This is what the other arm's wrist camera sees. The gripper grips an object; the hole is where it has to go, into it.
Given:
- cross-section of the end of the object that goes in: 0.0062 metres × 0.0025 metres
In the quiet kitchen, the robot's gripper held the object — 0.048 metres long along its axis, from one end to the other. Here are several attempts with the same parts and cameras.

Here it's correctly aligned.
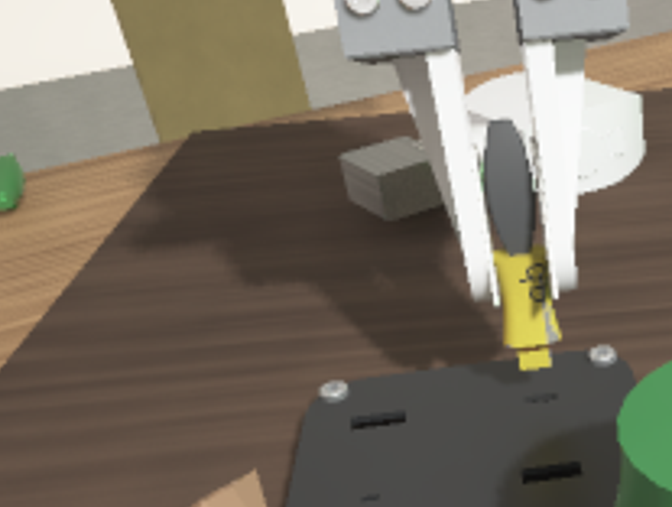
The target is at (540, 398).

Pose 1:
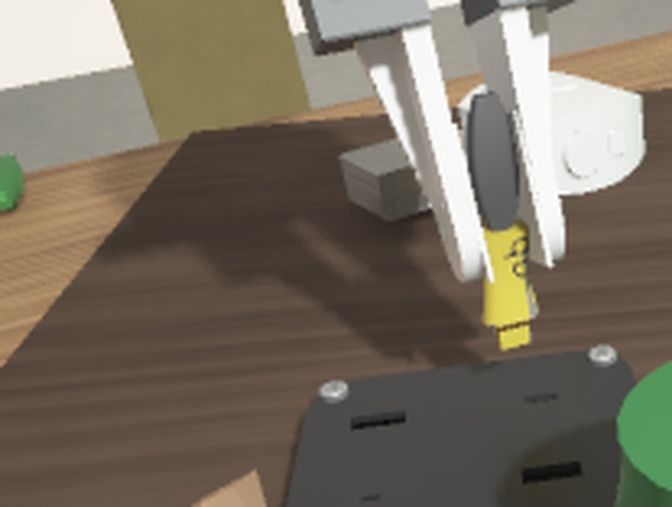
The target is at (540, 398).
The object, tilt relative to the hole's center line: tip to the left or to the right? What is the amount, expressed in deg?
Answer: left, 2.0 degrees
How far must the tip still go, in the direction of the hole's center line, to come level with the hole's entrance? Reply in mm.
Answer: 12 mm

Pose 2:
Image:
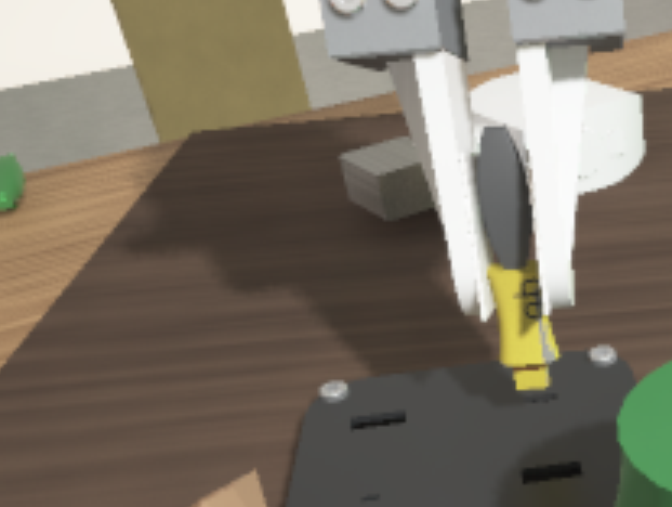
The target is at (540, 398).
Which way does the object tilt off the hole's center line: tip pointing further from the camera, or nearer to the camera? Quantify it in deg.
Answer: nearer, 2.5 degrees
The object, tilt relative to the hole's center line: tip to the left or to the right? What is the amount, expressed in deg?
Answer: right, 0.2 degrees
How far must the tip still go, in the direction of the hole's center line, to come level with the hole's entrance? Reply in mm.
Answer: 9 mm

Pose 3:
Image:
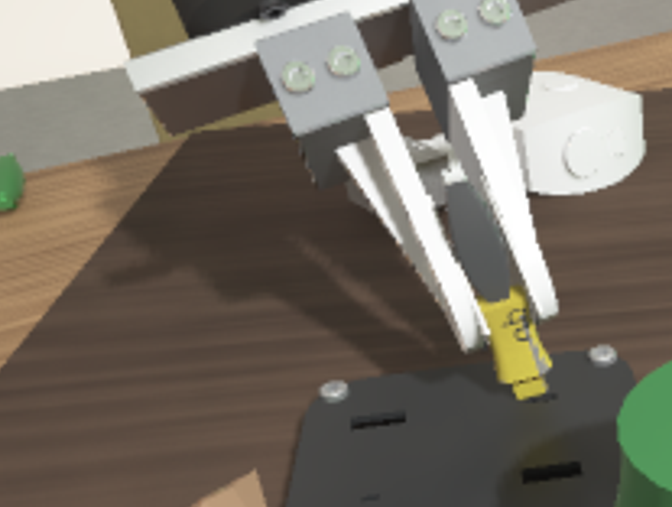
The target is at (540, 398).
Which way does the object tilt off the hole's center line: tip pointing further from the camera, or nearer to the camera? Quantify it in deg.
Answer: further, 9.2 degrees
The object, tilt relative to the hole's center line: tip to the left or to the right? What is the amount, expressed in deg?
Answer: right, 8.6 degrees
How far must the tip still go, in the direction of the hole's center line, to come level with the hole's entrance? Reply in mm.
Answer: 1 mm

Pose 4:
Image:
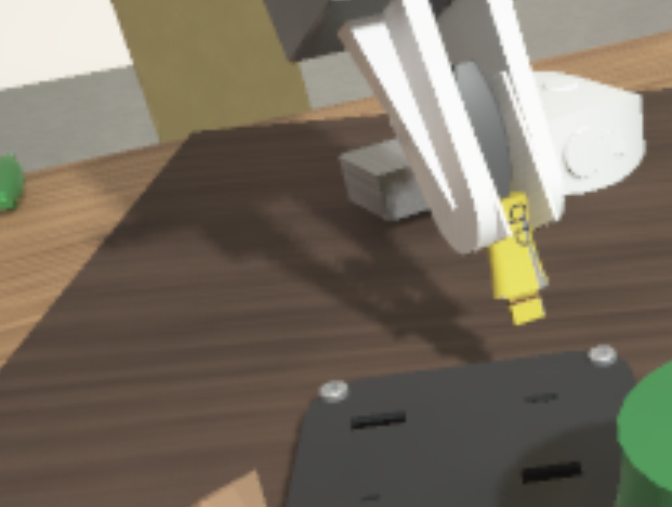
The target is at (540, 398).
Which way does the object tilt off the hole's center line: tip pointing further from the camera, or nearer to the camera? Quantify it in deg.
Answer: nearer, 10.4 degrees
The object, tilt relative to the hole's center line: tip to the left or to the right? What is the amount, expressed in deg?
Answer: right, 5.9 degrees
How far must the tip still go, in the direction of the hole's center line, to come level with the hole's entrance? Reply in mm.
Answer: 15 mm

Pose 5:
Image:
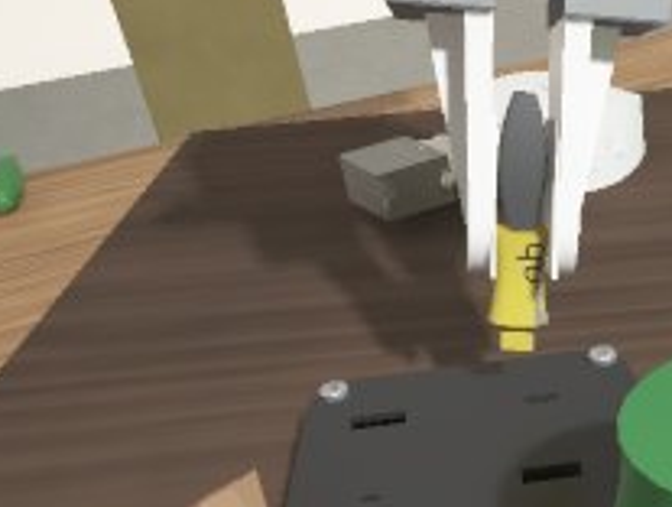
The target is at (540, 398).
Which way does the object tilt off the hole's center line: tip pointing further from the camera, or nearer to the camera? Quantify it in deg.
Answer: nearer, 1.0 degrees
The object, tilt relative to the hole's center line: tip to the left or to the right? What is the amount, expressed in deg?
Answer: left, 9.6 degrees
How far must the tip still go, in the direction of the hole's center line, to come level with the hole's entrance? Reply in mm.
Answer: 12 mm

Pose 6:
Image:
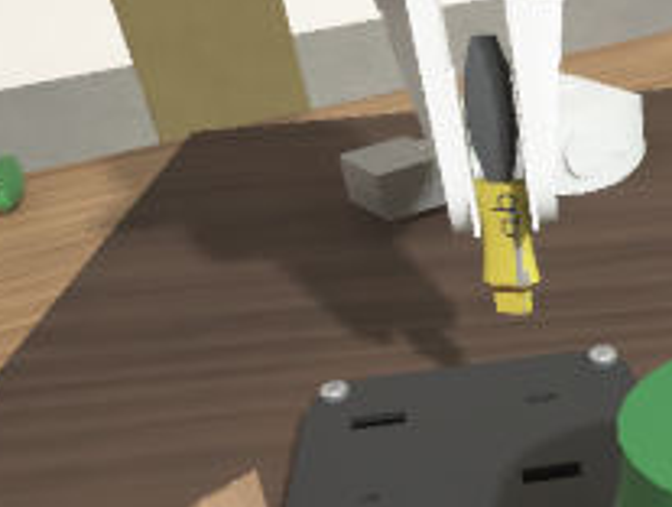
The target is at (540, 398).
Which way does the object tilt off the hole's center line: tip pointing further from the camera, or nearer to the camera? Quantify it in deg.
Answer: nearer, 9.2 degrees
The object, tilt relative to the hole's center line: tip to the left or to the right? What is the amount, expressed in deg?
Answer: left, 2.1 degrees
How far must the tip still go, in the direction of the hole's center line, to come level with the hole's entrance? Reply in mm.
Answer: 21 mm

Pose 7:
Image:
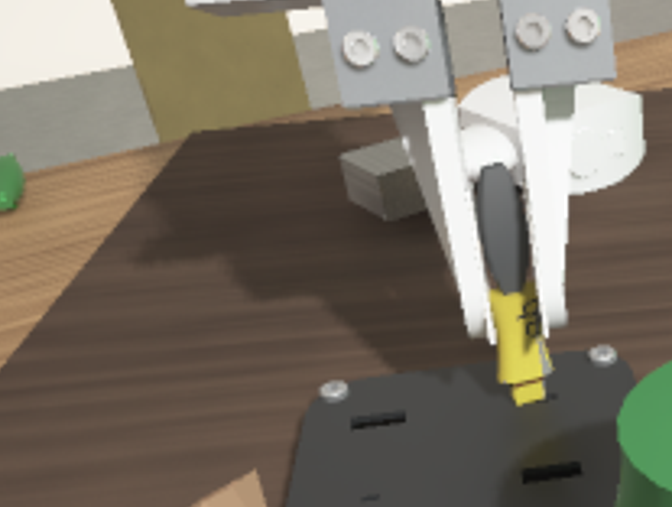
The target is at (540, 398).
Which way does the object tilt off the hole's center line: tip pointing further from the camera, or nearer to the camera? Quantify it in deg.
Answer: 0.0 degrees
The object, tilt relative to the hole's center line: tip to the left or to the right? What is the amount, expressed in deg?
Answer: 0.0 degrees
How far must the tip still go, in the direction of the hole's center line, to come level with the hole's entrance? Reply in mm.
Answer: 0 mm
